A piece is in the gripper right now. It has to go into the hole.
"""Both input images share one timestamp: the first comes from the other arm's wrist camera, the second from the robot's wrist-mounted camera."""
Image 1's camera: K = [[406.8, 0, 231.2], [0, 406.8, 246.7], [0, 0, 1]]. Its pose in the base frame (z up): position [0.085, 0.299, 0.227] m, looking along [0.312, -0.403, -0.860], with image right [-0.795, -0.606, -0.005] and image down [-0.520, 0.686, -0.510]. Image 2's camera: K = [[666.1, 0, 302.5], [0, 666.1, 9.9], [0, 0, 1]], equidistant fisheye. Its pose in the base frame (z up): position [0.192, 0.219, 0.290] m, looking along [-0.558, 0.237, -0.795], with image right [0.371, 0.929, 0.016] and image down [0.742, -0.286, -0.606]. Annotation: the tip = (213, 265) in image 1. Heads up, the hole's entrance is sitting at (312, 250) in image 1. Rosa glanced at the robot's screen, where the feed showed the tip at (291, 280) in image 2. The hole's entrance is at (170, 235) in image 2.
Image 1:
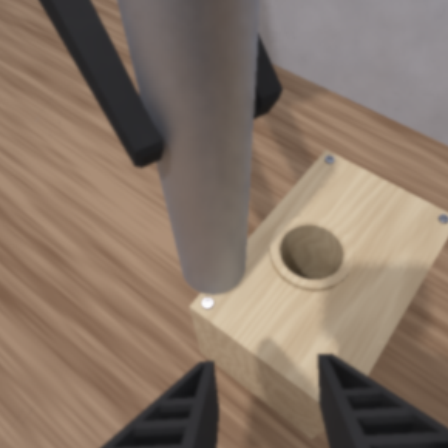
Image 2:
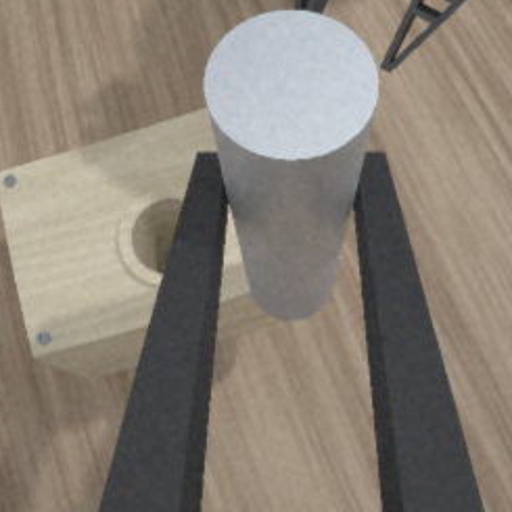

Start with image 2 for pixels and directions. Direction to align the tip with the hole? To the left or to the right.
left

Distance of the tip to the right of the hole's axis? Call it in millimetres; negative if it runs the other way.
34

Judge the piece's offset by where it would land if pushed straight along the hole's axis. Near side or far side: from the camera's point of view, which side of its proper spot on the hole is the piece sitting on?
Near side
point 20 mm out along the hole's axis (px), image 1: (320, 224)
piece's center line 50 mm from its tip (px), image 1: (207, 192)
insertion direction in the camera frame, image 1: [0.00, 0.51, 0.86]
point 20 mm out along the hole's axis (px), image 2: (160, 215)
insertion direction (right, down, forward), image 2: [-0.02, 0.61, 0.80]
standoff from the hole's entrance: 1 mm
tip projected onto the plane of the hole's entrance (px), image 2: (291, 281)
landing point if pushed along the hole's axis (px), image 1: (213, 266)
